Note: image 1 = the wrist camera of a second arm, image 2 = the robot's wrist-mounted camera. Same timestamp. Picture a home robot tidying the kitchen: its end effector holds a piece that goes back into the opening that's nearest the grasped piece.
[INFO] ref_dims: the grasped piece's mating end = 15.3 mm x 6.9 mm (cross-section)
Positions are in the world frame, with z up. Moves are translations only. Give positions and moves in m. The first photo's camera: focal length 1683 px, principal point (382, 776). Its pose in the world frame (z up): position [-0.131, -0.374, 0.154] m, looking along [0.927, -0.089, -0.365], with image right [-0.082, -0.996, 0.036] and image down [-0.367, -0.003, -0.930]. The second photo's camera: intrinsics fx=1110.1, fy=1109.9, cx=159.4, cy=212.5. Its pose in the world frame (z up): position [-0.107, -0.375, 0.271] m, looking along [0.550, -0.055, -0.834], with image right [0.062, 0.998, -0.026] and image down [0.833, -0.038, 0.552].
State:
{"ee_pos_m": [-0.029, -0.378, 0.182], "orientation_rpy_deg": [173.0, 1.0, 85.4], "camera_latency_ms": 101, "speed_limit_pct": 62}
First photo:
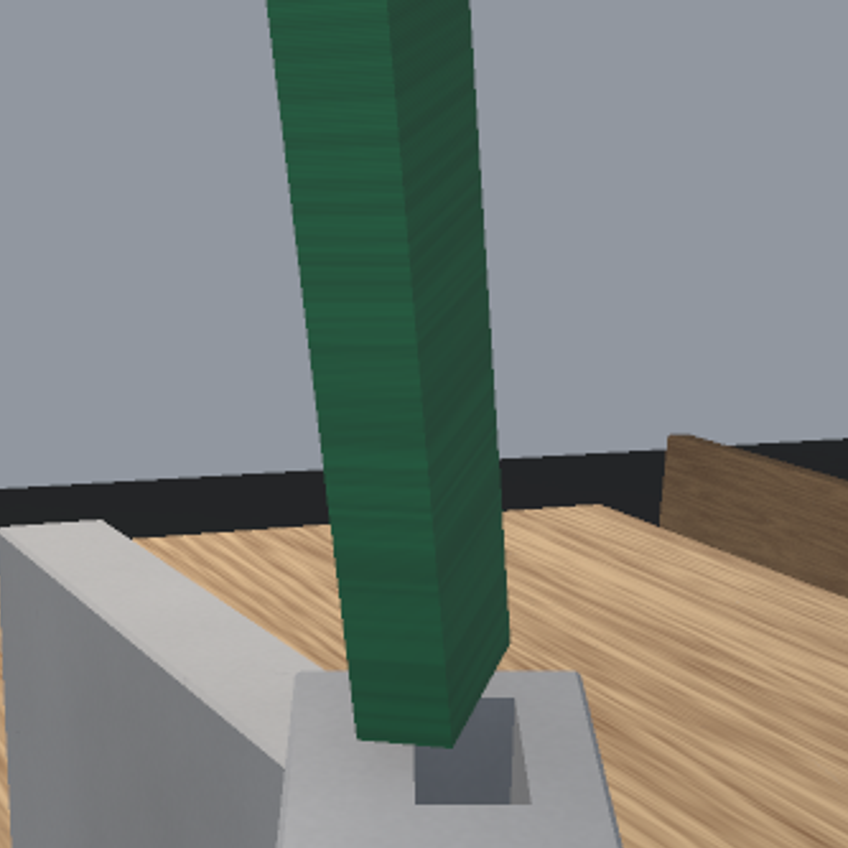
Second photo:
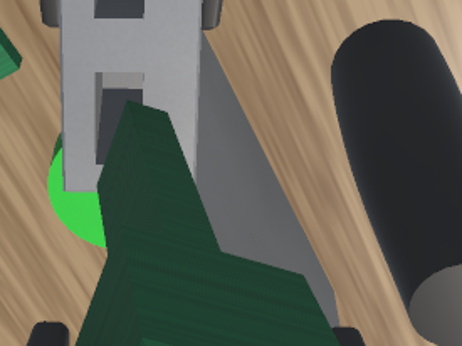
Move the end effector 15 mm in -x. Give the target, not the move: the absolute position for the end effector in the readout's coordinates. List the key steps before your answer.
Now at [-0.029, -0.378, 0.182]
Move by [-0.015, 0.000, 0.000]
x: -0.029 - 0.015 = -0.044
y: -0.378 + 0.000 = -0.378
z: 0.182 + 0.000 = 0.182
Final answer: [-0.044, -0.378, 0.182]
